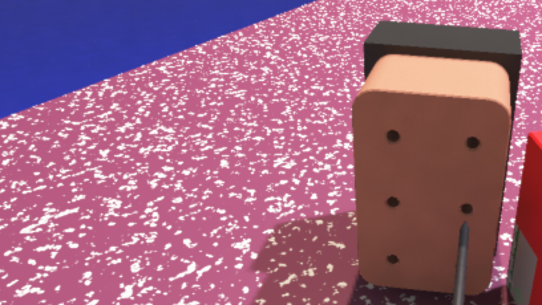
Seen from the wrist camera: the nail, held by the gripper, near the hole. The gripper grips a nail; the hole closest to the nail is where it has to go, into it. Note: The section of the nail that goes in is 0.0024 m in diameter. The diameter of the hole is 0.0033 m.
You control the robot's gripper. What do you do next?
It's lined up and straight, so push it straight in.
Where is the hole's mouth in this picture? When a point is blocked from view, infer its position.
[466, 210]
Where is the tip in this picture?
[465, 221]
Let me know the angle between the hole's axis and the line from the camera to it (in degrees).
34.7
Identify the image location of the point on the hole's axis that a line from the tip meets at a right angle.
[465, 221]
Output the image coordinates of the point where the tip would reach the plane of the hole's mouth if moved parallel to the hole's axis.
[466, 210]
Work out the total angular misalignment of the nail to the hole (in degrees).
0.4
